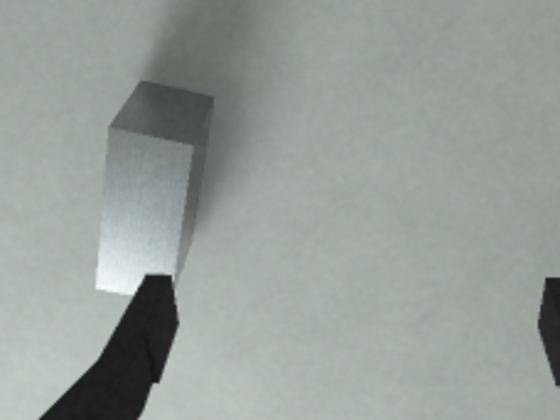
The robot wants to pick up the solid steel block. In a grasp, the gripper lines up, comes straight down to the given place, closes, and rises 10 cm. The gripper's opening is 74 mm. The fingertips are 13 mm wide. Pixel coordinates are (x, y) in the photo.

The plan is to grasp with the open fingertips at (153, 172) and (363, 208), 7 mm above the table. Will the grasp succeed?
No.
